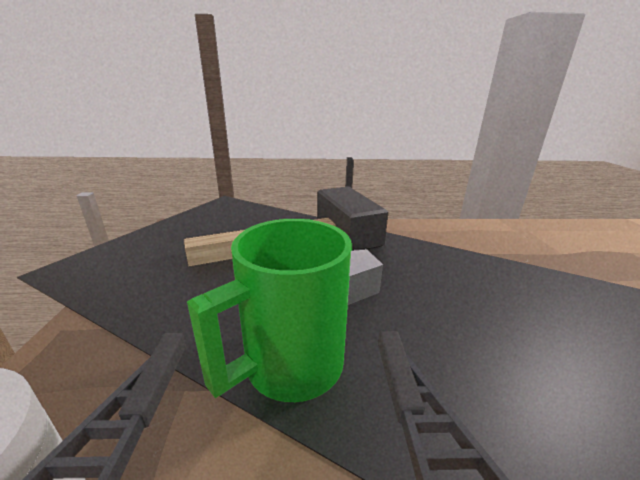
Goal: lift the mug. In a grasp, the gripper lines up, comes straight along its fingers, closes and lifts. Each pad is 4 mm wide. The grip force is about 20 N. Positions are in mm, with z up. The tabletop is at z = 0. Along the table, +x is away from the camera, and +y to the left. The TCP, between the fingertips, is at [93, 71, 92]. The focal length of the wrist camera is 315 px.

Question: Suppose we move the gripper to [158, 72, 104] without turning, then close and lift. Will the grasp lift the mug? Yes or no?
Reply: No

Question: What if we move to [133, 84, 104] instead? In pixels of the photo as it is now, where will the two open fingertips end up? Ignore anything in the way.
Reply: [183, 256] and [337, 256]

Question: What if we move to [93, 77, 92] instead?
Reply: [168, 339] and [361, 337]

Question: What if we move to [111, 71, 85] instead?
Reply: [204, 321] and [369, 319]

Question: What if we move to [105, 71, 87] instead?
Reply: [198, 328] and [372, 327]

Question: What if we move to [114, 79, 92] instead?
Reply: [184, 303] and [350, 302]

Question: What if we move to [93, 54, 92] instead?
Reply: [230, 340] and [422, 338]

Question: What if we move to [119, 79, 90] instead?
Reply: [190, 300] and [350, 299]

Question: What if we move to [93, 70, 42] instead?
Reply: [207, 425] and [369, 422]
